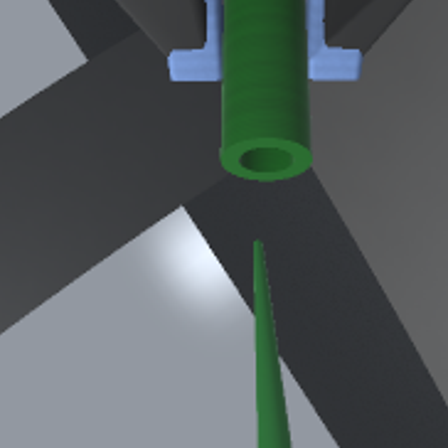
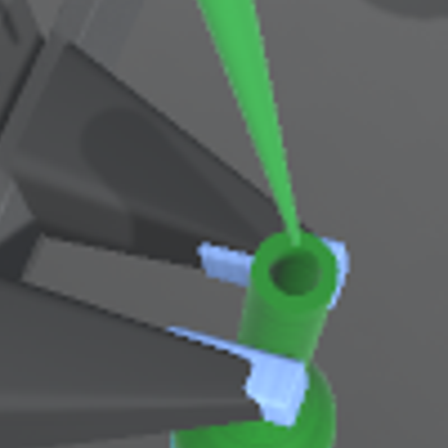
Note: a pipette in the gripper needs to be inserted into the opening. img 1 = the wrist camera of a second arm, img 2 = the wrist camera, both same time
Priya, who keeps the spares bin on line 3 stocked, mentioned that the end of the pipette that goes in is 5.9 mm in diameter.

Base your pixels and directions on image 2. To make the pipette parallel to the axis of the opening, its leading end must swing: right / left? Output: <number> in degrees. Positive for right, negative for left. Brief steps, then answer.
Leading end at (296, 241)
30 mm back along its center line: (255, 97)
If it were straight, that would be at (324, 131)
The difference has a component of 76.2 px left
At about 9.23 px/mm, that's 76.2 / 9.23 = 8.3 mm
Its back end leans asin(8.3 / 30) = 16° that way, so its leading end points right
Answer: -16

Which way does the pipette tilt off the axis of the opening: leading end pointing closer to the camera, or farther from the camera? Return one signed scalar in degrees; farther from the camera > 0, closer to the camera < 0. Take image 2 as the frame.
-5
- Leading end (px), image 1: (257, 243)
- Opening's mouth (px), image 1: (266, 160)
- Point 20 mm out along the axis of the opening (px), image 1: (267, 306)
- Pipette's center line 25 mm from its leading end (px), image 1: (273, 428)
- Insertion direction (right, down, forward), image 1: [0.00, -0.97, 0.24]
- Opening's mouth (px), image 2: (295, 271)
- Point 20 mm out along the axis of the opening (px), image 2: (311, 209)
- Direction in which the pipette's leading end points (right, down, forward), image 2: [0.26, 0.55, 0.79]
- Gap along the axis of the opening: 12.0 mm
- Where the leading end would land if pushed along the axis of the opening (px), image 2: (287, 276)
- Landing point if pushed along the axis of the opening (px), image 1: (257, 157)
